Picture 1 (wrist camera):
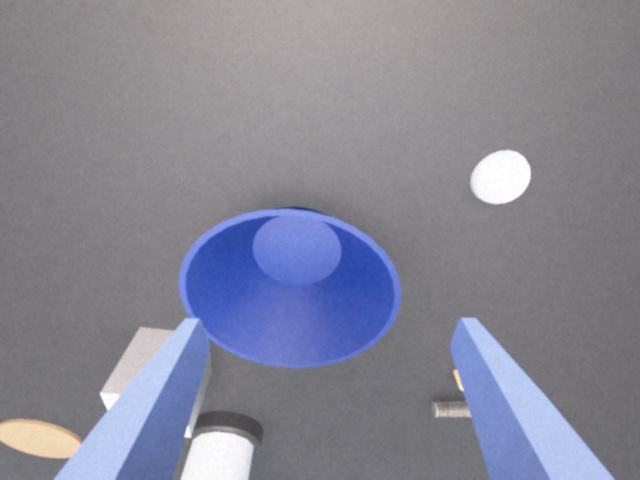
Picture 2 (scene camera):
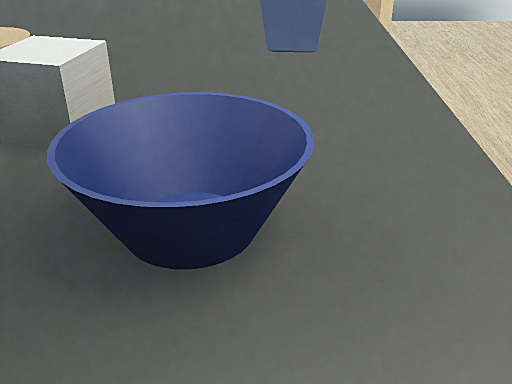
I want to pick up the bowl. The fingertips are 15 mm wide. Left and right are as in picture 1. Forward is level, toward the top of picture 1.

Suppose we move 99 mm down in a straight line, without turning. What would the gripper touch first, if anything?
The bowl
